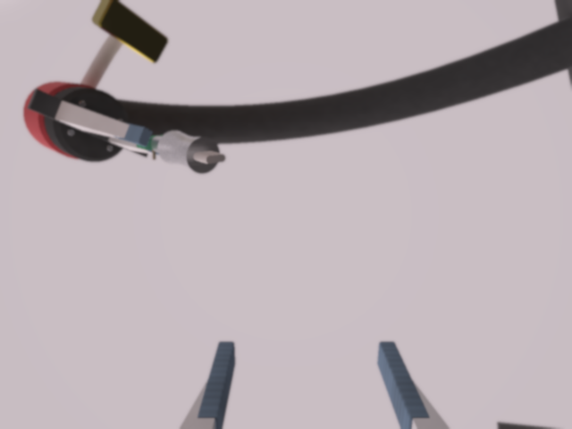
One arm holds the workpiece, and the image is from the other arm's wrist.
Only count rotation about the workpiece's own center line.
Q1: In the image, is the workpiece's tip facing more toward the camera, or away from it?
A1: toward
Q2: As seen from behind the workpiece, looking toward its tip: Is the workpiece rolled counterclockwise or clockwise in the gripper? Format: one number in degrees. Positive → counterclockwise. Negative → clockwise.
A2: -27
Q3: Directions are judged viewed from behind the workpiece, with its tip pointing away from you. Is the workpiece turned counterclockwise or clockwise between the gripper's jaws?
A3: clockwise
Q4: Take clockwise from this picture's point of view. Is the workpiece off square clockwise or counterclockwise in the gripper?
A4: counterclockwise
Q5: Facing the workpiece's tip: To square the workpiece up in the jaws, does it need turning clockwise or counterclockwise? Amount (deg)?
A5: clockwise, 27 degrees
